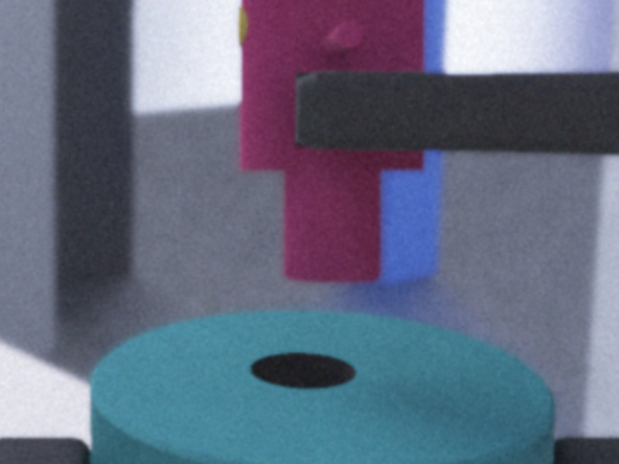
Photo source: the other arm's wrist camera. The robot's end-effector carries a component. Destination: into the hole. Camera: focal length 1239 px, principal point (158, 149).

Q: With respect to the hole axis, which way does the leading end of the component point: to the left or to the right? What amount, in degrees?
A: Right, 1°
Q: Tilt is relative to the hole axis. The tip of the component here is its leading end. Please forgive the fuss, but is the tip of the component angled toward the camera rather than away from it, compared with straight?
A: Yes
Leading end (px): (332, 278)
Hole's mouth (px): (302, 370)
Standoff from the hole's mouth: 9 mm
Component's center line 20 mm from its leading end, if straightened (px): (337, 69)
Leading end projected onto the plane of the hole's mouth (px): (329, 373)
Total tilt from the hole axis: 11°
